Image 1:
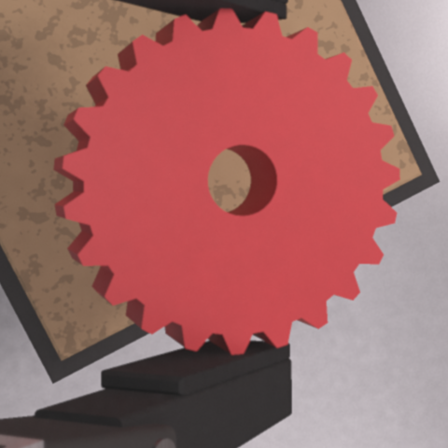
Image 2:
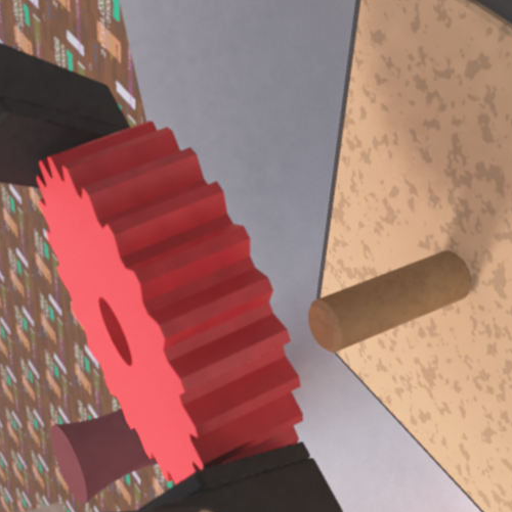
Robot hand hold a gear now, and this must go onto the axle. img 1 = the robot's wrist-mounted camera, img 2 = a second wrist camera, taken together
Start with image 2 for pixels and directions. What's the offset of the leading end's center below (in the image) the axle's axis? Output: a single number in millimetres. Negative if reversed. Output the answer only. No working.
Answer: -10.2
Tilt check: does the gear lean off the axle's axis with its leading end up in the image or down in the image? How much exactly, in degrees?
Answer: Up, 4°
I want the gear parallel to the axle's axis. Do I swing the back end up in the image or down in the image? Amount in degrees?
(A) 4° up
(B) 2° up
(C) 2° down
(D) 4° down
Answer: A
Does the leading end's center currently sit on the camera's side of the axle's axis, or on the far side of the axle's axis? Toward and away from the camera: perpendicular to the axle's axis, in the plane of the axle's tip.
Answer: Far side
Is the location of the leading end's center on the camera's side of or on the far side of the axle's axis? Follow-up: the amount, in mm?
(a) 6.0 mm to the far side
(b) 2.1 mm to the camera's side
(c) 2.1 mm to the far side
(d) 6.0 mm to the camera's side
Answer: a
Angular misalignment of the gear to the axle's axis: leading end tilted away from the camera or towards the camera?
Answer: Towards
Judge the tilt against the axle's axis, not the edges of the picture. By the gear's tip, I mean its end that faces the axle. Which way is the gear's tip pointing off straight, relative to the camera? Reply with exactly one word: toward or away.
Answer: toward
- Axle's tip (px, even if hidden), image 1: (193, 109)
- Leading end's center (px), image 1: (218, 180)
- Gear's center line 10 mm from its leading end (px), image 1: (235, 180)
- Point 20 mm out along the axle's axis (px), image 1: (204, 103)
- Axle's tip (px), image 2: (320, 327)
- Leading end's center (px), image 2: (209, 290)
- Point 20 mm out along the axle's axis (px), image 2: (192, 379)
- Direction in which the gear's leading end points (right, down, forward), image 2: [0.84, -0.38, 0.38]
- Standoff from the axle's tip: 10.9 mm
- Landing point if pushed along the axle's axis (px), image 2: (276, 266)
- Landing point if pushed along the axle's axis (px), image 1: (211, 178)
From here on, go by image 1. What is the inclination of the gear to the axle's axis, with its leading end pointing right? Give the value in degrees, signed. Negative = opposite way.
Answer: -8
